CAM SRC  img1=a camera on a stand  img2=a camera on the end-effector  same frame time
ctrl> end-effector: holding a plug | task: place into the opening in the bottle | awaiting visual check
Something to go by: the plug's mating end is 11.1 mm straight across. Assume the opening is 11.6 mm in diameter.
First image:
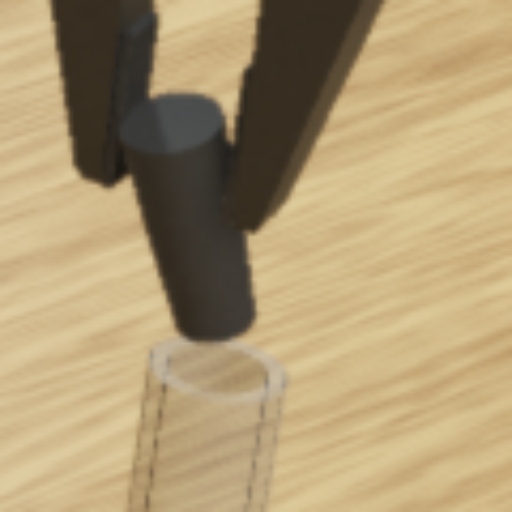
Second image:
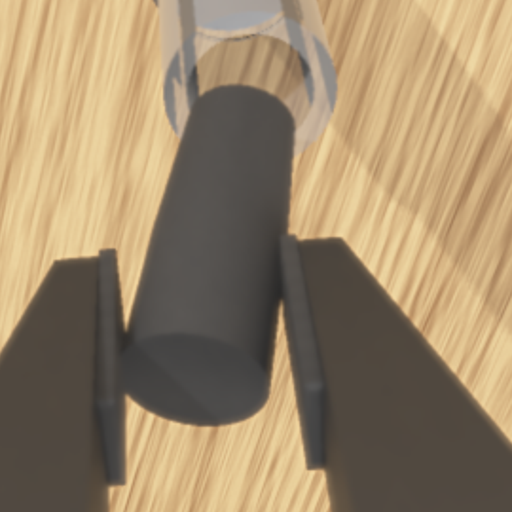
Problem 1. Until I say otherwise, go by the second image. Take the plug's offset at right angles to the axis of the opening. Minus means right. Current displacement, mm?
1 mm
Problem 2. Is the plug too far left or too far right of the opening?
left
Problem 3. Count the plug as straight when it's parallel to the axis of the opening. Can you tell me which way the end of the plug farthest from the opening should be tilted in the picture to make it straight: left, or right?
Right
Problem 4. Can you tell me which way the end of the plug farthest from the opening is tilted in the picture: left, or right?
Left
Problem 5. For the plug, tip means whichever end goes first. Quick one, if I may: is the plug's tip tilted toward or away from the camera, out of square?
Toward
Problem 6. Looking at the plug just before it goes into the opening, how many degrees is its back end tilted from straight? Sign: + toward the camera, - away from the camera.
-15°
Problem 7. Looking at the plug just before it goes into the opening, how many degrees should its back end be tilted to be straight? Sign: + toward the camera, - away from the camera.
+15°
